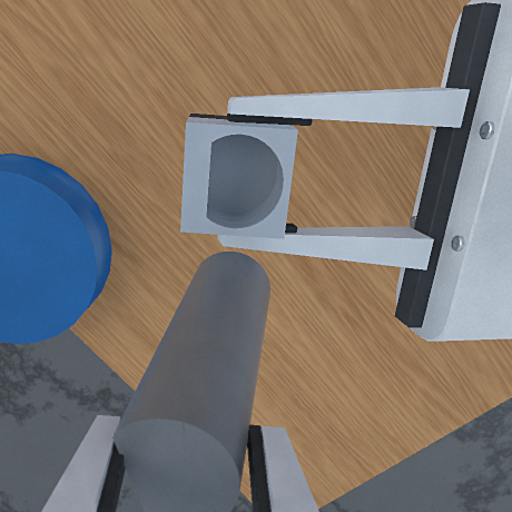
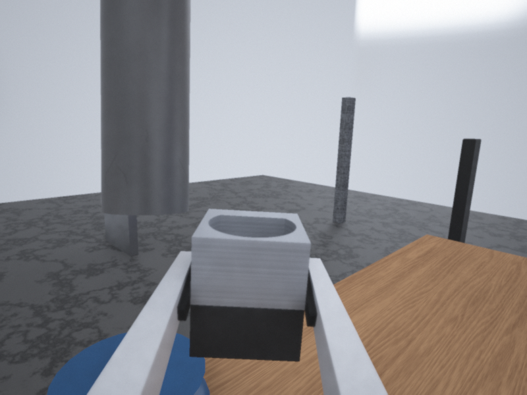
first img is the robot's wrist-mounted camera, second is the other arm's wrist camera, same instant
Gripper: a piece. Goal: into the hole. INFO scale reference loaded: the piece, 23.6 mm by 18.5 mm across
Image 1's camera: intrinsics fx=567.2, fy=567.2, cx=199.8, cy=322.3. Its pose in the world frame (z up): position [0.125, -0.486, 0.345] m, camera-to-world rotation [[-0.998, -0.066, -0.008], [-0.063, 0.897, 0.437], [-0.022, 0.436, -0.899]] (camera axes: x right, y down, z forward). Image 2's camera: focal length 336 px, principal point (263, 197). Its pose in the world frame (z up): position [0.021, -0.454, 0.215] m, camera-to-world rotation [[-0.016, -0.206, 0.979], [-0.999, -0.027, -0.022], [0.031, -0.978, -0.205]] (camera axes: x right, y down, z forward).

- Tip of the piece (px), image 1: (230, 289)
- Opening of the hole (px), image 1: (236, 182)
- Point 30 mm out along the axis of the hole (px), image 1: (241, 207)
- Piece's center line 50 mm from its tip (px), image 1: (202, 376)
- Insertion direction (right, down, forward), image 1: [0.02, -0.41, 0.91]
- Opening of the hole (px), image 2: (252, 223)
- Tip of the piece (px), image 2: (146, 210)
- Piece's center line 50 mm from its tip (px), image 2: (147, 32)
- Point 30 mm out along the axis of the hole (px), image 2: (258, 118)
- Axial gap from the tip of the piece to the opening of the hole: 2.3 mm
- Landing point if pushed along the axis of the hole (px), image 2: (146, 218)
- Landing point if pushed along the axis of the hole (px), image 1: (230, 286)
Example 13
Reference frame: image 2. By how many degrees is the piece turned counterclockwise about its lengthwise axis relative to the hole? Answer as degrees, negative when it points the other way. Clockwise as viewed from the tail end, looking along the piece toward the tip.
21
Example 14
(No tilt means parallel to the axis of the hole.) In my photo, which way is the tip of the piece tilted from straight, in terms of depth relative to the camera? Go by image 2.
Toward the camera
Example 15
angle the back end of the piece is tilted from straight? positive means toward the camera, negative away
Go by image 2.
-9°
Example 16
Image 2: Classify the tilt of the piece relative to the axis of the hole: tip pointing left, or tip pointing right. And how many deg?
Right, 1°
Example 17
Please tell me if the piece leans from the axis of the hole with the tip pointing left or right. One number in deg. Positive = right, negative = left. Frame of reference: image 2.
1
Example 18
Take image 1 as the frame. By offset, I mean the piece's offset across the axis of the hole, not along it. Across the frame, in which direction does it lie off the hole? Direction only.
left
